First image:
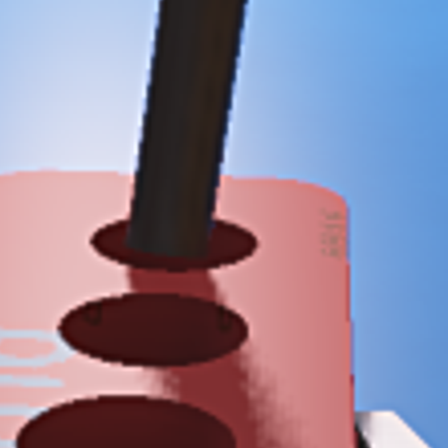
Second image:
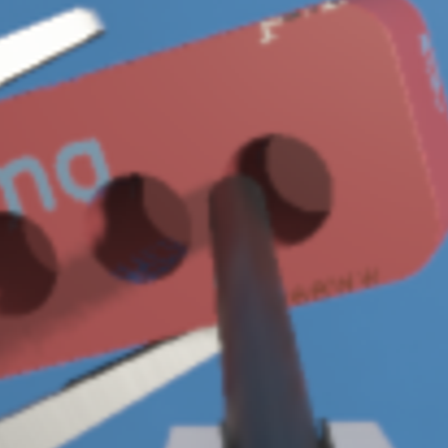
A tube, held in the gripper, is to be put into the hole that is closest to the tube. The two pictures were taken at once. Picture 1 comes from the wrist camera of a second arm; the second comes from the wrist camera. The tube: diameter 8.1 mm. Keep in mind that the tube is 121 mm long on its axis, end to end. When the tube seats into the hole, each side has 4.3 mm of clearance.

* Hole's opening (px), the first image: [173, 241]
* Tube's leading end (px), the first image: [166, 250]
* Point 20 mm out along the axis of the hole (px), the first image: [178, 40]
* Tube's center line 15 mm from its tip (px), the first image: [189, 92]
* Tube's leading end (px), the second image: [235, 201]
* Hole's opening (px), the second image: [276, 191]
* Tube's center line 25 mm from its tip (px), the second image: [241, 240]
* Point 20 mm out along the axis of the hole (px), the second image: [244, 216]
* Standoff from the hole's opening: 1.3 mm
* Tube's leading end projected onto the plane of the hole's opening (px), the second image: [237, 200]
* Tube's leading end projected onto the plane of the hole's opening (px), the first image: [165, 262]
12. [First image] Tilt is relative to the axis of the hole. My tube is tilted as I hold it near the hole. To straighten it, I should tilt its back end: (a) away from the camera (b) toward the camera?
b
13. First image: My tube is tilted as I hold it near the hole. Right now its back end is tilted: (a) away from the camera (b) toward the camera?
a
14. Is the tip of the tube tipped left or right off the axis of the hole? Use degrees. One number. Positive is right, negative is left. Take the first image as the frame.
-7
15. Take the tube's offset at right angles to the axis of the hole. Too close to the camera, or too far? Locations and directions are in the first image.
Too close.
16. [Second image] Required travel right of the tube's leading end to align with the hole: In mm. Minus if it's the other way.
5.8
